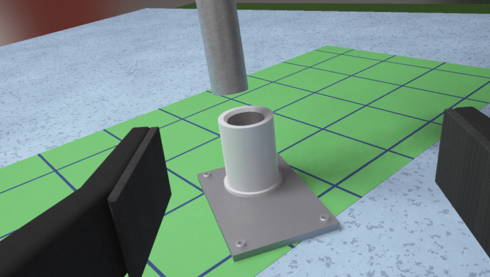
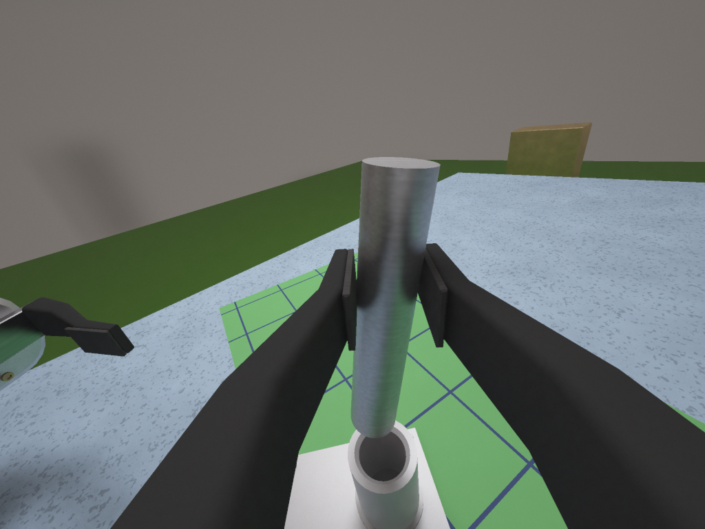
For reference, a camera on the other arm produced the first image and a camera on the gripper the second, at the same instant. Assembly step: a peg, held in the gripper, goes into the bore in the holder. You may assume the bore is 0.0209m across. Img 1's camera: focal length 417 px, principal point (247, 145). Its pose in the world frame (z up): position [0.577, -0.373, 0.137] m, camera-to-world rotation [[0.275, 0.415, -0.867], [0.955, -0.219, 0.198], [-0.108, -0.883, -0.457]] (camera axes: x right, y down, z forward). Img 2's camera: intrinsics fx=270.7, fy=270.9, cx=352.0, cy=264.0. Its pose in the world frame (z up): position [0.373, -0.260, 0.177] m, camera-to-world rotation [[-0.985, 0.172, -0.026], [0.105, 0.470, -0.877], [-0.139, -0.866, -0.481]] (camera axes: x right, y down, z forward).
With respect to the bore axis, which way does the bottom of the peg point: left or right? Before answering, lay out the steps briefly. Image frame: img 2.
Bottom at (372, 415)
50 mm back along its center line: (382, 326)
If it were straight, that would be at (358, 328)
The difference has a component of 24.5 px right
At about 2.88 px/mm, that's 24.5 / 2.88 = 8.5 mm
Its top leans asin(8.5 / 50) = 10° that way, so its bottom points left
Answer: left
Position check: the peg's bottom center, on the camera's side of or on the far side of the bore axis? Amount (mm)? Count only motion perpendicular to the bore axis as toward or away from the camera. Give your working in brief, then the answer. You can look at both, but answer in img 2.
Img 2: bottom at (372, 415), bore at (381, 451)
Img 1: bottom at (230, 91), bore at (245, 116)
Let g be the gap along the axis, d the offset away from img 2's camera, and s the offset to the right in img 2
s ≈ -1.2 mm
In img 2 it looks 13.3 mm out along the axis: 0.44 g + 0.9 d + 0.01 s = 13.3
In img 1 it looks 14.0 mm out along the axis: 0.92 g - 0.08 d + 0.38 s = 14.0
Solving: g = 16.3 mm, d = 6.8 mm
Answer: far side, 6.8 mm
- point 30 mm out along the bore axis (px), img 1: (239, 63)
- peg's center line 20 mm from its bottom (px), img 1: (224, 52)
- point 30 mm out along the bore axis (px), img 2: (375, 410)
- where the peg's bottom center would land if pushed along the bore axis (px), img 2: (376, 436)
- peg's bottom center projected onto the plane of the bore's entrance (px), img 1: (234, 119)
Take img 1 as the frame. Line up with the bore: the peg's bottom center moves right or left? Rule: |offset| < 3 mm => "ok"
right
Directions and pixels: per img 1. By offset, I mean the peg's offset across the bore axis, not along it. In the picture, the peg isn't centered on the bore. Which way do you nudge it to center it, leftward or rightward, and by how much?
Rightward, 6.4 mm
